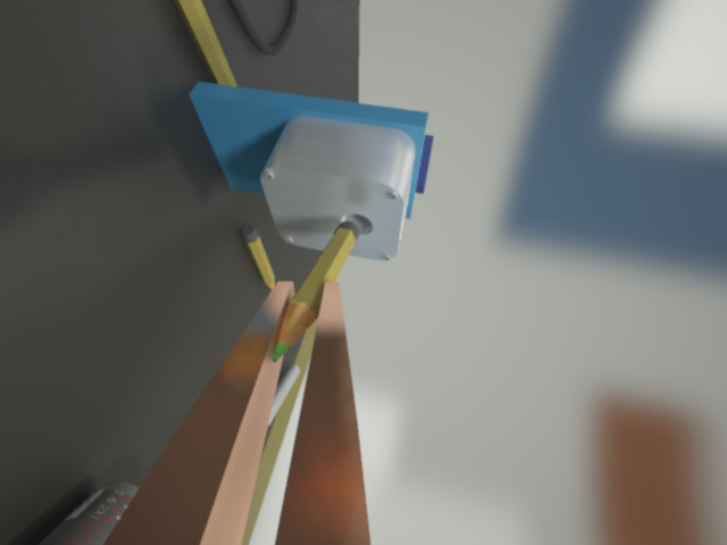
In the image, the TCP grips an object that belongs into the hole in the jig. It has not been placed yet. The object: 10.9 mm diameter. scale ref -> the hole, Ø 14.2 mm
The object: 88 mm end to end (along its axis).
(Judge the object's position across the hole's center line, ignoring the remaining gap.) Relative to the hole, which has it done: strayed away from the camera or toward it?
toward

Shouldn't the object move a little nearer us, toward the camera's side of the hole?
No

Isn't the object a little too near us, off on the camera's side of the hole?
Yes

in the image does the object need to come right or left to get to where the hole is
right

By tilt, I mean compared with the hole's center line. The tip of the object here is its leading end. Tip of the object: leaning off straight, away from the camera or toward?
Away

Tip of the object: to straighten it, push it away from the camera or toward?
Toward

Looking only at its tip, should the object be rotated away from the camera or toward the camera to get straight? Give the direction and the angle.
Toward the camera, 29°

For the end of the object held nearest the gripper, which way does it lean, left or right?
left

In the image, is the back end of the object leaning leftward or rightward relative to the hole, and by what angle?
Leftward, 5°
